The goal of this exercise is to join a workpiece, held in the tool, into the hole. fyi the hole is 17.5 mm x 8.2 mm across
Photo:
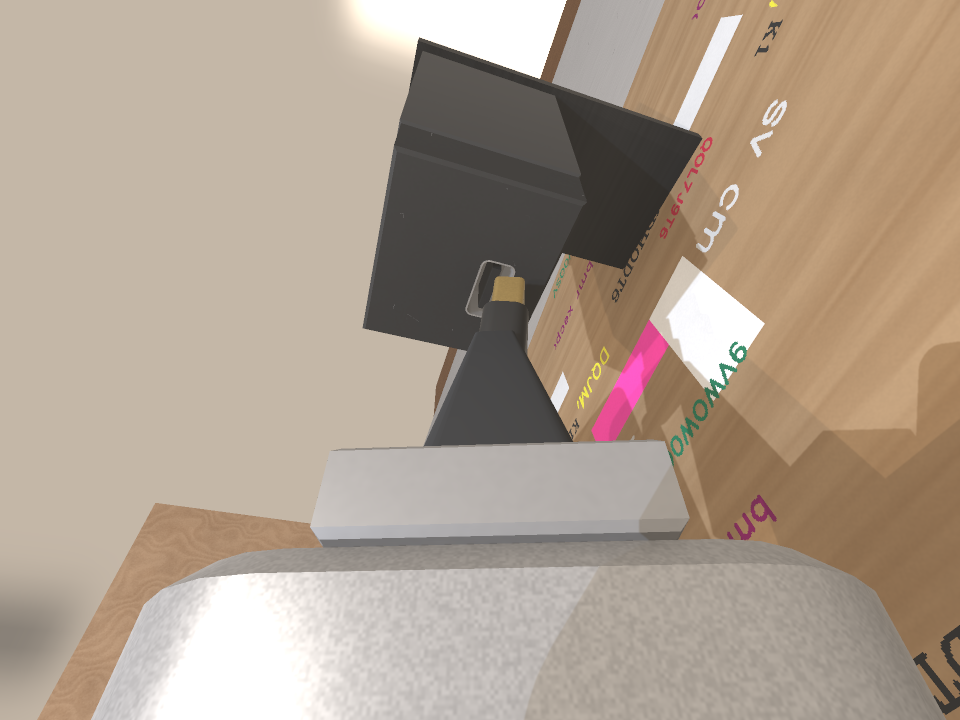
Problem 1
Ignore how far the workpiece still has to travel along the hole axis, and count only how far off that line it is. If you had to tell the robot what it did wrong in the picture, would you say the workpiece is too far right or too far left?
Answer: I'd say it's too far right.
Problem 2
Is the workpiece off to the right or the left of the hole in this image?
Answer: The right
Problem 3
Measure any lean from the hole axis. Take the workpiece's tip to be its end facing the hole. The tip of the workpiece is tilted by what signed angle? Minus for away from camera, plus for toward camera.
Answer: +7°
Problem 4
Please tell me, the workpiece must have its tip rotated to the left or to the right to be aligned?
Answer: To the left.
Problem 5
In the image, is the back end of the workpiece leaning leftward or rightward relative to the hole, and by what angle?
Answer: Leftward, 7°
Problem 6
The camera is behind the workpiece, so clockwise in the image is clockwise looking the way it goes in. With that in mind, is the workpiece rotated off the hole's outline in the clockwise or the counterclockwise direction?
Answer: It's rotated off in the counterclockwise direction.
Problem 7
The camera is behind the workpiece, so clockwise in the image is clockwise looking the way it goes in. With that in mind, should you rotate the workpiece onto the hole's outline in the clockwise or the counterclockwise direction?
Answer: Rotate it in the clockwise direction.
